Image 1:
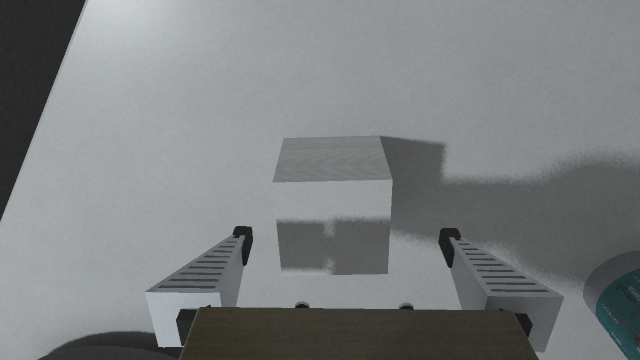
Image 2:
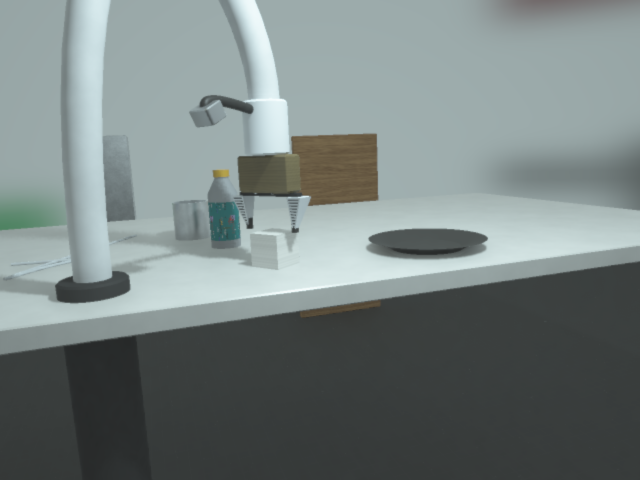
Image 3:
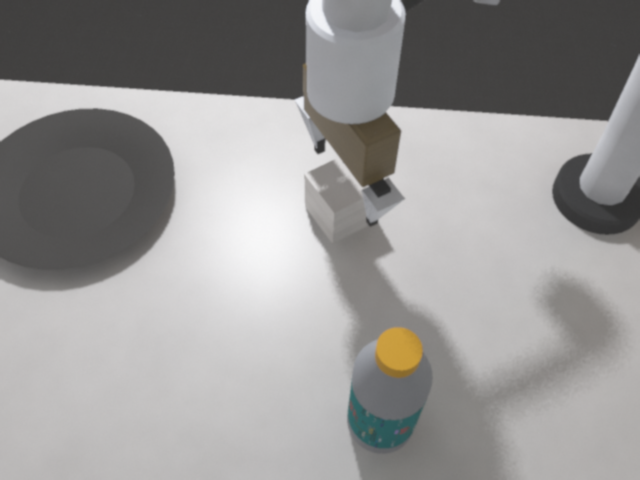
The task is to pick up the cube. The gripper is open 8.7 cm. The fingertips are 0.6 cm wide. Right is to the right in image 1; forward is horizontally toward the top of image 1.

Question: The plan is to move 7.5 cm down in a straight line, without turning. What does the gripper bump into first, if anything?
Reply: The table
